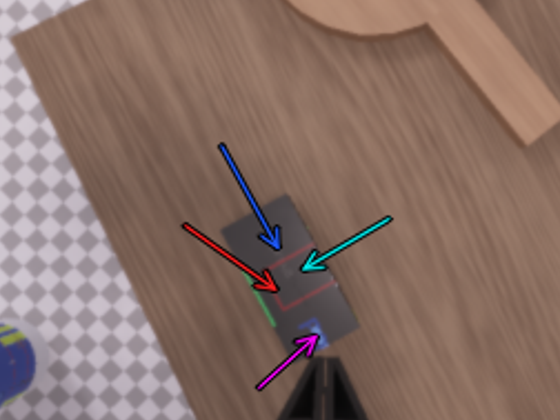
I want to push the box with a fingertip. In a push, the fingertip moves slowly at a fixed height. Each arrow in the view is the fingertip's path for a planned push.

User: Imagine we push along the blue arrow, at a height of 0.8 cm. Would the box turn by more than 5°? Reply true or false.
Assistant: false
